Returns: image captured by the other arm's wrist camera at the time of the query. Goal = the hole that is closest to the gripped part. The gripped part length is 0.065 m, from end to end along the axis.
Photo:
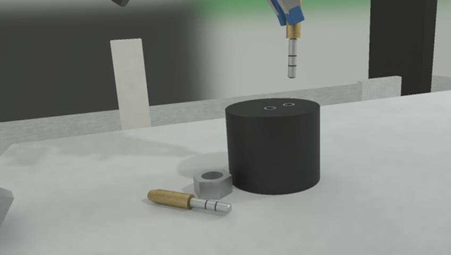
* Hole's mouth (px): (288, 104)
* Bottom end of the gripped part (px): (291, 77)
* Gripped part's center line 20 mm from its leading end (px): (292, 51)
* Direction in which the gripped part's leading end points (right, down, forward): [0.01, 0.97, 0.23]
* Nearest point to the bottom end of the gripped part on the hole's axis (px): (288, 78)
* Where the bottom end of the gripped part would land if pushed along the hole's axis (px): (292, 104)
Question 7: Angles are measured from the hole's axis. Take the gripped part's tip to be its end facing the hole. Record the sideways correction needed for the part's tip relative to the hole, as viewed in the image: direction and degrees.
Right, 3°
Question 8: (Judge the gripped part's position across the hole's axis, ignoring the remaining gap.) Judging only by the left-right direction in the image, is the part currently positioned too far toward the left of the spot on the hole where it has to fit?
No
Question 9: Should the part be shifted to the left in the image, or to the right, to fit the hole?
It should be shifted to the left.
